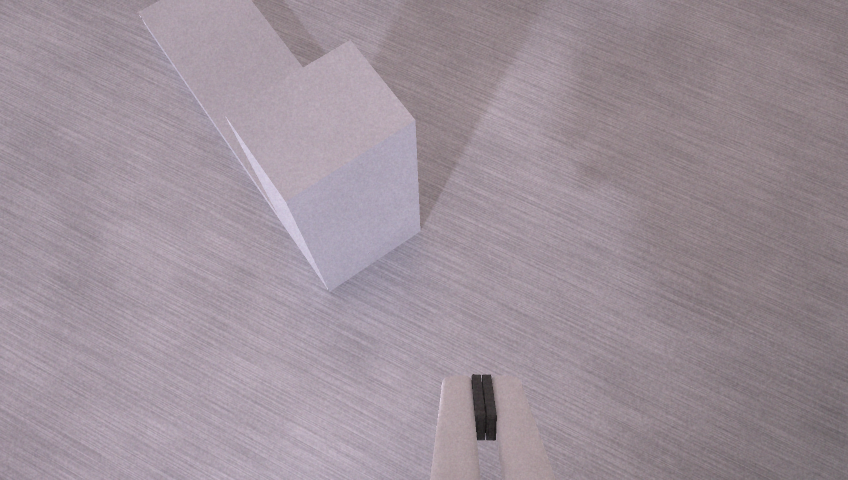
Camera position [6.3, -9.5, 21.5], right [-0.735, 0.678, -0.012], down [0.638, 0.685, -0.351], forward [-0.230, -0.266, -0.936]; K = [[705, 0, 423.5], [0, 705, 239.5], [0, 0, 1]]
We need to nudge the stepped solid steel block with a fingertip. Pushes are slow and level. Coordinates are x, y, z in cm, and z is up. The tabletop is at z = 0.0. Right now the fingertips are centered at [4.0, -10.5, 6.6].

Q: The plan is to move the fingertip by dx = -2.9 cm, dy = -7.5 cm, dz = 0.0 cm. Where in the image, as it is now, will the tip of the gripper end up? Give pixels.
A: [352, 80]

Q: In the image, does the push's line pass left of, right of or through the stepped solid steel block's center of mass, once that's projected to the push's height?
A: Right of it

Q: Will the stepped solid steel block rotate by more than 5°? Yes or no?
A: Yes

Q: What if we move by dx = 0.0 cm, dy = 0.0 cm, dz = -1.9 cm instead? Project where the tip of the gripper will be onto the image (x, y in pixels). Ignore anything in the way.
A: [475, 397]

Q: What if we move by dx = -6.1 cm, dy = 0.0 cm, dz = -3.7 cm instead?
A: [628, 256]
